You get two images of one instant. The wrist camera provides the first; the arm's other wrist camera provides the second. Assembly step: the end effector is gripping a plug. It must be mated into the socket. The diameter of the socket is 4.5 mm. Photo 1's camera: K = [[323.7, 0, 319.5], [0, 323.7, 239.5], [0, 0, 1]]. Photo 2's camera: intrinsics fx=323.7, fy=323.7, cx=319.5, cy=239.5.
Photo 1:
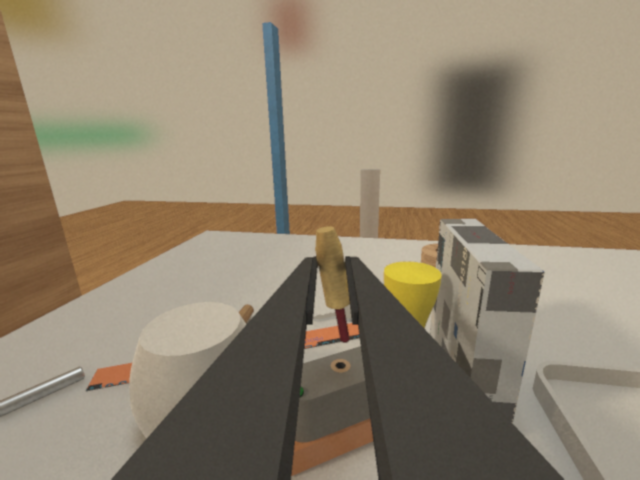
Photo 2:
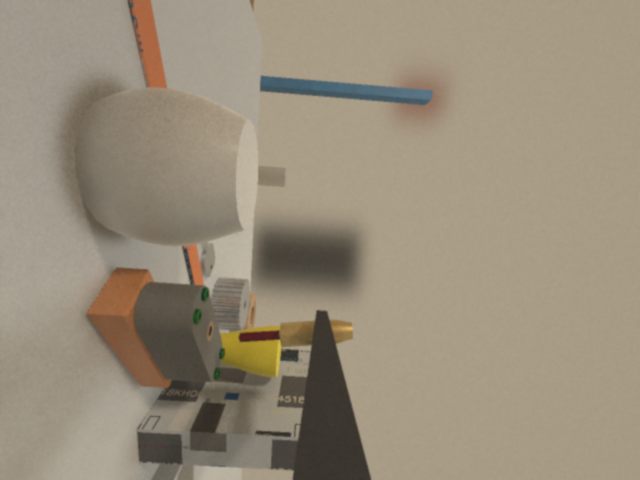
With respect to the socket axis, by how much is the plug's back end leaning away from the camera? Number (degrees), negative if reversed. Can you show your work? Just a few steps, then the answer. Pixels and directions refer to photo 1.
If it were straight, the plug would be seen about 54° from end-on
It's seen about 54° from end-on
Its back end leans 54 - 54 = 0°
Answer: 0

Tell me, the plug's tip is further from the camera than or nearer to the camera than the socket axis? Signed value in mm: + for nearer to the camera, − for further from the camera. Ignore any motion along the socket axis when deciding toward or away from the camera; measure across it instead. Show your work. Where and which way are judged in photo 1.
Photo 1: tip at (345, 340), socket at (340, 365)
Photo 2: tip at (239, 337), socket at (210, 331)
Let g be the gap along the axis, d the offset away from photo 1's camera, and s the offset to the right in photo 1
s ≈ 2.0 mm
In photo 1 it looks 9.4 mm out along the axis: 0.77 g + 0.64 d - 0.01 s = 9.4
In photo 2 it looks 12.2 mm out along the axis: 0.96 g + 0.22 d + 0.15 s = 12.2
Solving: g = 12.5 mm, d = -0.3 mm
Answer: 0.3

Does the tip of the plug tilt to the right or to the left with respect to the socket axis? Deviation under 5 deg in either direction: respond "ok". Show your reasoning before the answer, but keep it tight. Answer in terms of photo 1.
Tip at (345, 340)
30 mm back along its center line: (333, 274)
If it were straight, that would be at (345, 273)
The difference has a component of 12.0 px to the left
At about 2.65 px/mm, that's 12.0 / 2.65 = 4.5 mm
Its back end leans asin(4.5 / 30) = 9° that way, so its tip points to the right
Answer: Right

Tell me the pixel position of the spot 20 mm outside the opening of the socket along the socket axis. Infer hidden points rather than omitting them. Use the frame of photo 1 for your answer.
(340, 324)

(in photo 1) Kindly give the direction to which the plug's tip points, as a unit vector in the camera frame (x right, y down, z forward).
[0.18, 0.93, 0.31]

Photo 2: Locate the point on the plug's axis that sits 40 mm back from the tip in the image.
(333, 331)

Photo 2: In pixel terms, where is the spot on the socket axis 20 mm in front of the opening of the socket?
(257, 334)

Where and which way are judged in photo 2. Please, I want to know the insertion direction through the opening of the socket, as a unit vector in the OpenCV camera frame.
[-1.00, -0.07, -0.03]

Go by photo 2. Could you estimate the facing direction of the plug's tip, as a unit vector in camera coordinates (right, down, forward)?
[-1.00, 0.07, 0.03]

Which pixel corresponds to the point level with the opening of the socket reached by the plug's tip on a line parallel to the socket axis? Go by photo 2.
(210, 335)

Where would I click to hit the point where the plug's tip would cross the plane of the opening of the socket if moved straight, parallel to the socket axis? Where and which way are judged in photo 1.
(345, 366)

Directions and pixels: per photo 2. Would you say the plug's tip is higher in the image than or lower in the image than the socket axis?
Lower

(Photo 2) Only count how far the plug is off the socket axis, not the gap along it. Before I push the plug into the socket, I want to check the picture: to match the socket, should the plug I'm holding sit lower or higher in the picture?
higher
